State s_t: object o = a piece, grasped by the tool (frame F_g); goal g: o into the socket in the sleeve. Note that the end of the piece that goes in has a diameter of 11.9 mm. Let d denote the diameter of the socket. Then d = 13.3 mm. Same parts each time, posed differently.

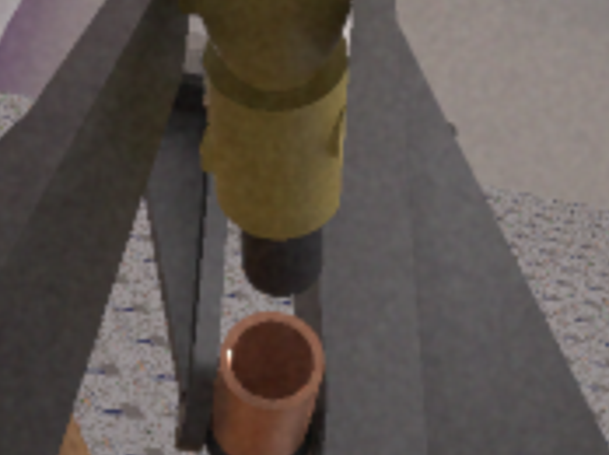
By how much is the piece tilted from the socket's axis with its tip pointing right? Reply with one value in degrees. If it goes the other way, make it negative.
7

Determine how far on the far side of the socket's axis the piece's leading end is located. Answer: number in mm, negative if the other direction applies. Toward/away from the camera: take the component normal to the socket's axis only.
2

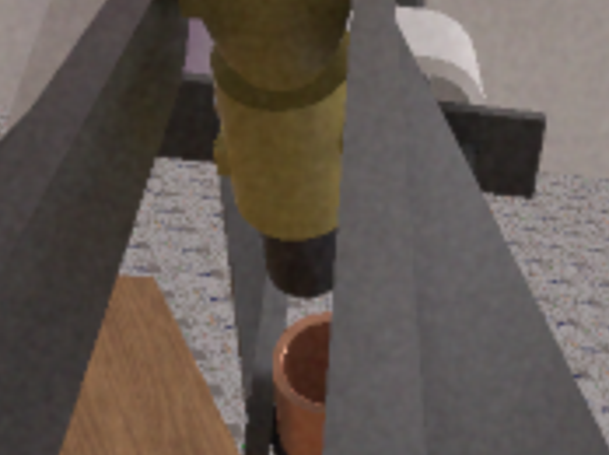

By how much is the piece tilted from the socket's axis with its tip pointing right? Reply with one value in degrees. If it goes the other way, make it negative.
2

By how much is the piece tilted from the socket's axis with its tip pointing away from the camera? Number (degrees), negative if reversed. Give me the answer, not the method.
0

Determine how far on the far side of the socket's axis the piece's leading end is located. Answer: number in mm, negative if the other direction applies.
5

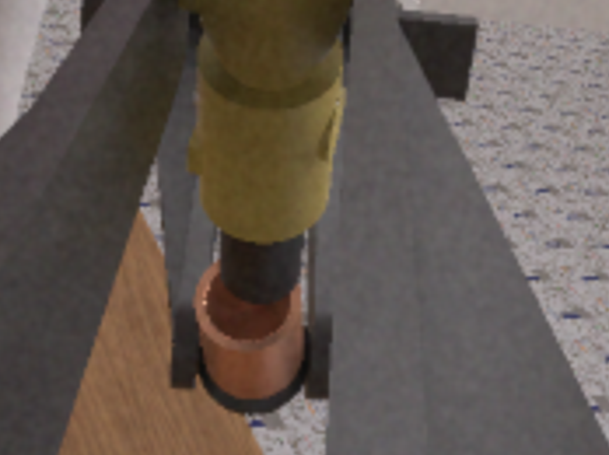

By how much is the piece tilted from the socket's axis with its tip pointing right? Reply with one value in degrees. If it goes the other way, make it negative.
-4

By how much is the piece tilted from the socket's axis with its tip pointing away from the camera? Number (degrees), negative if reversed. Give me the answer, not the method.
-8

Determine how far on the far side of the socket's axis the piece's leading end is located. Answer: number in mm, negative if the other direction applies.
-2
